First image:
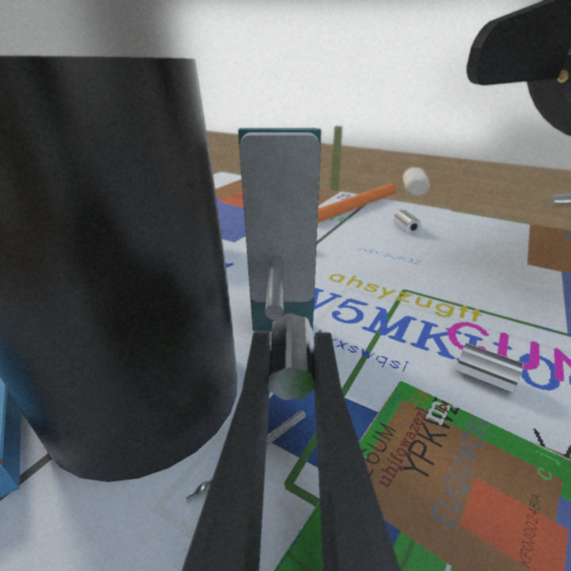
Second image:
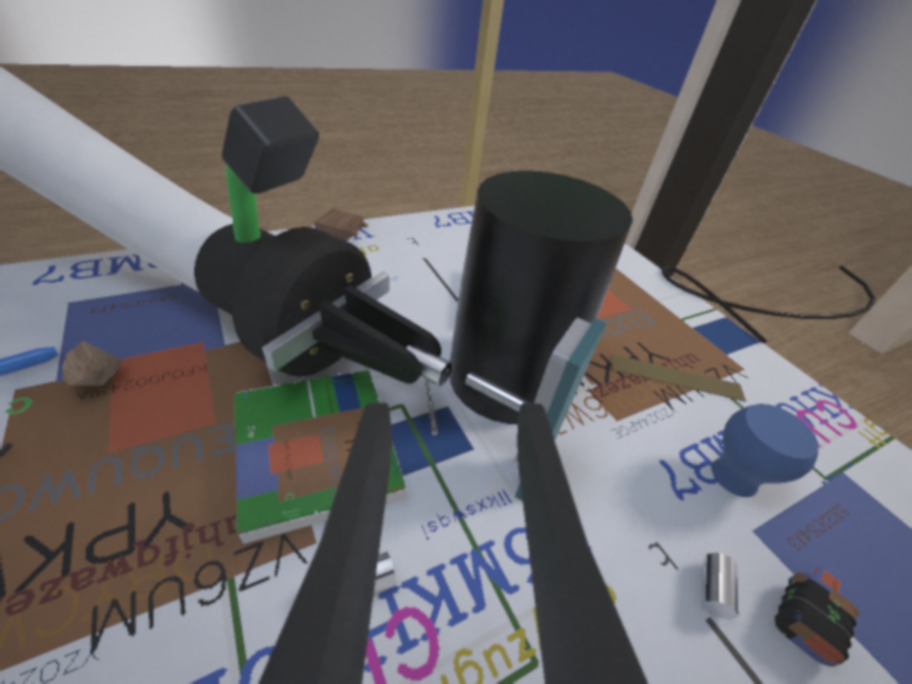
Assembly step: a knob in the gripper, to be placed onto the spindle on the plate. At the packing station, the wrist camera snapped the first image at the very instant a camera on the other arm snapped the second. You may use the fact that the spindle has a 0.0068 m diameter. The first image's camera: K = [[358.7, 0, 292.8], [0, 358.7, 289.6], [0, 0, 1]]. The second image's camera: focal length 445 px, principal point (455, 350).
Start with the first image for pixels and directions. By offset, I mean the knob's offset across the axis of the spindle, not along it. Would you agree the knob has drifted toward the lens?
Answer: Yes
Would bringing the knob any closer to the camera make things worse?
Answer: Yes
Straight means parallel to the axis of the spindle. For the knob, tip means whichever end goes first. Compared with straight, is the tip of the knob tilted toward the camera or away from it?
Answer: The tip is tilted 3° toward the camera.
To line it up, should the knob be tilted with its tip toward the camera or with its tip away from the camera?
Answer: Tilt it 3° with its tip away from the camera.
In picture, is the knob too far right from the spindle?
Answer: Yes
